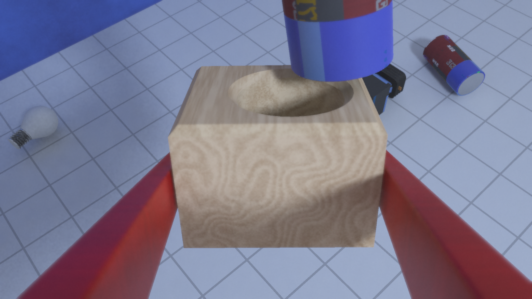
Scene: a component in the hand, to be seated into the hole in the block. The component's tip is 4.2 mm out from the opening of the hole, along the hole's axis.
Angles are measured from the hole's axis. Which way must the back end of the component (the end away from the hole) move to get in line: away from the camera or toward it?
Away from the camera
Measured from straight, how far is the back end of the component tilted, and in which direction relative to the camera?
4°, toward the camera
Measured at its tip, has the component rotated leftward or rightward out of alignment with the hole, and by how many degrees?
Rightward, 8°
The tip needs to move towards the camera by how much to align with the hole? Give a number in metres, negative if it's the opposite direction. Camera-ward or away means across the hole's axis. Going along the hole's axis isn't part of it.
0.0102
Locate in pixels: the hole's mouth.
[290, 89]
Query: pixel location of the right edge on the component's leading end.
[392, 55]
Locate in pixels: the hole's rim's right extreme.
[345, 91]
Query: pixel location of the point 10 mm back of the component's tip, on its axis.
[338, 23]
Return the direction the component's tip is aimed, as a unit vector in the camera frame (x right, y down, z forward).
[0.16, 0.83, 0.53]
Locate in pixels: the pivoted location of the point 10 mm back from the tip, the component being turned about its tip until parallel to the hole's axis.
[343, 21]
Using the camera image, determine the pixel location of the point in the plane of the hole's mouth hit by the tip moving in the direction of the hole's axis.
[340, 76]
